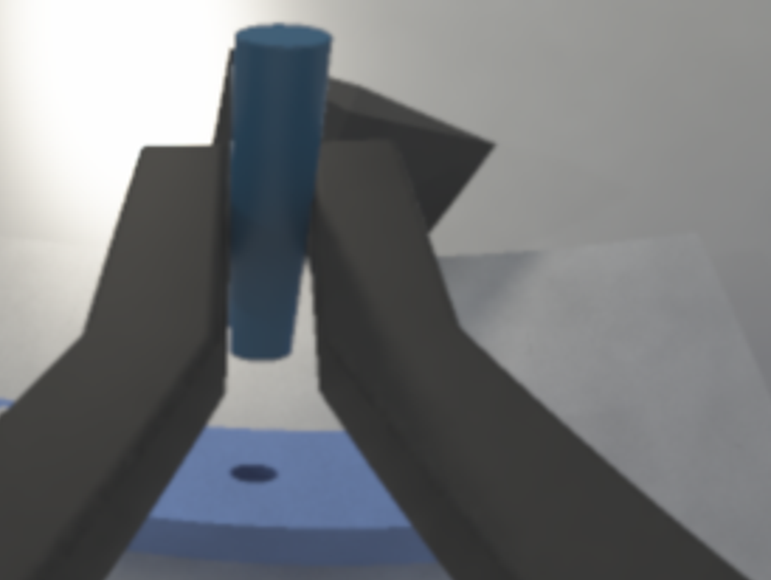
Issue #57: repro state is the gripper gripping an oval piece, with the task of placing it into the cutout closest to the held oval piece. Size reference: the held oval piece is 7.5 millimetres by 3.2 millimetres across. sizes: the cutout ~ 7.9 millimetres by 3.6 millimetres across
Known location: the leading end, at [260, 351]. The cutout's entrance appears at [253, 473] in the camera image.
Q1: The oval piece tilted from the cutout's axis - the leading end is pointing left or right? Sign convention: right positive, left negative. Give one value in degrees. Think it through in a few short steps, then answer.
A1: Leading end at [260, 351]
30 mm back along its center line: [272, 192]
If it were straight, that would be at [246, 177]
The difference has a component of 23.9 px right
At about 10.97 px/mm, that's 23.9 / 10.97 = 2.2 mm
Its rear end leans asin(2.2 / 30) = 4° that way, so its leading end points left
Final answer: -4
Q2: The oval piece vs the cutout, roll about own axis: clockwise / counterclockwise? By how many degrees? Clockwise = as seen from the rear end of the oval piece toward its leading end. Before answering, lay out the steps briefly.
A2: Across its leading end, its midline runs from [229, 351] to [291, 351]
Matched to the cutout, that would run from [229, 349] to [291, 353]
So it's rolled about 5° counterclockwise
Final answer: counterclockwise, 5°
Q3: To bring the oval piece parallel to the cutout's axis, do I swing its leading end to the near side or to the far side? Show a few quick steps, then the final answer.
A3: If it were straight, the oval piece would be seen about 33° from end-on
It's seen about 29° from end-on
Its rear end leans 33 - 29 = 4° to the near side, so its leading end points to the far side
Final answer: near side
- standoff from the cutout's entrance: 40.7 mm
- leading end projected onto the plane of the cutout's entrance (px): [271, 478]
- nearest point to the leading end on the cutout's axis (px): [236, 345]
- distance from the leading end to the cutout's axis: 3.0 mm
